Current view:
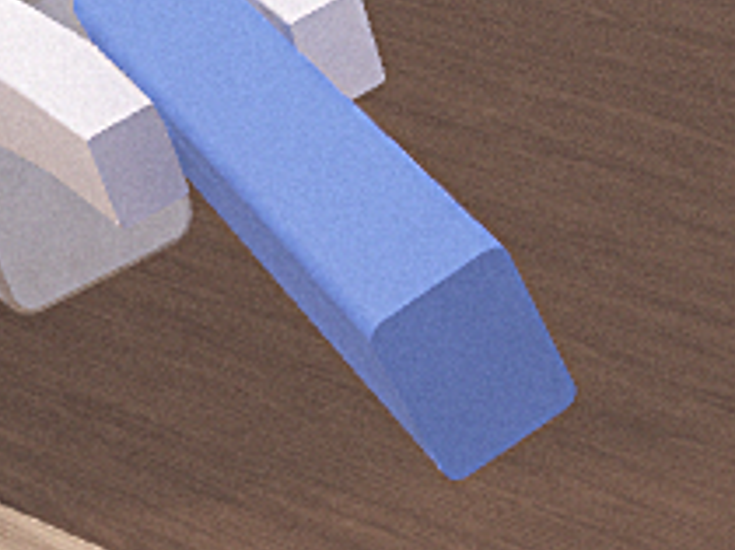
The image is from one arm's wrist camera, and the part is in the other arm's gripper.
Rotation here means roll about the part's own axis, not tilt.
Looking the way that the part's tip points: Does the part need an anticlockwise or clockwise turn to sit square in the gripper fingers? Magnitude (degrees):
anticlockwise, 8 degrees
